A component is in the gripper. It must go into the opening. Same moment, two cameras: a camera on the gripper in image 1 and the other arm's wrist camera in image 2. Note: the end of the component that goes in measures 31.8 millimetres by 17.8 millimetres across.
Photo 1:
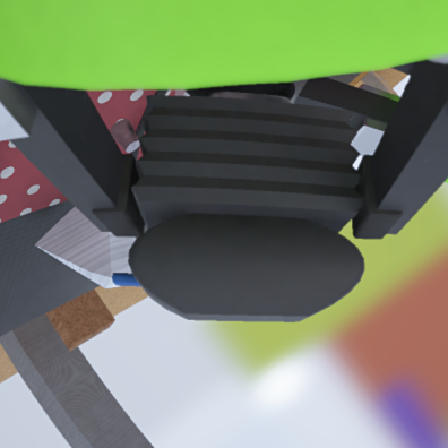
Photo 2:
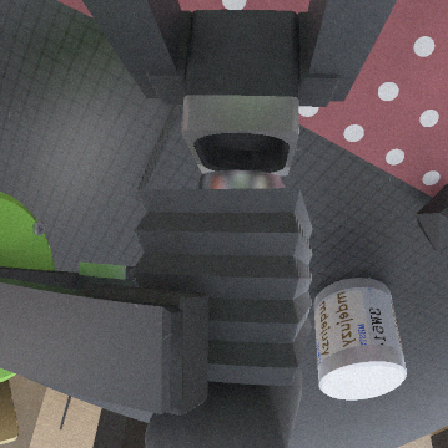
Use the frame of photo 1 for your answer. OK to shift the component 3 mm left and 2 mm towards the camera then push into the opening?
No. Roll the component 9° clockwise, as seen from its back end. Then make that move, and slide it straight in.

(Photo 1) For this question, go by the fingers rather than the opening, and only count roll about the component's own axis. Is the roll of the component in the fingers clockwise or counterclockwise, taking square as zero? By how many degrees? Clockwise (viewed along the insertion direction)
clockwise, 8°
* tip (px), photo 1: (248, 110)
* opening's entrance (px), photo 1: (239, 87)
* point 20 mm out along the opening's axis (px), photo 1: (237, 139)
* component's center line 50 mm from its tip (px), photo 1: (246, 269)
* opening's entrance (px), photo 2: (242, 157)
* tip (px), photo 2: (247, 186)
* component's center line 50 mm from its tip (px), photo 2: (242, 408)
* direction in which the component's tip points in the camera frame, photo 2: [0.02, -0.96, 0.29]
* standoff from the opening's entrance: 8 mm
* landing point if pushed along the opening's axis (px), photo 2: (247, 153)
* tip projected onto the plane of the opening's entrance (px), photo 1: (248, 91)

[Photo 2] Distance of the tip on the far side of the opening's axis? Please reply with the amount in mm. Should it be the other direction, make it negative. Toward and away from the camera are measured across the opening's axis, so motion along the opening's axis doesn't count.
-3

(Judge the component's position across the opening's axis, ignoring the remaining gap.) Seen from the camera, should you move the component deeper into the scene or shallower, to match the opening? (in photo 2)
Deeper

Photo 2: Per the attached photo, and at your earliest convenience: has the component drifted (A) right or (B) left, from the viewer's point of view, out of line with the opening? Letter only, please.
A

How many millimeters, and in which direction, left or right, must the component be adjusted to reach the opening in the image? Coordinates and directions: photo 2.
1 mm, left
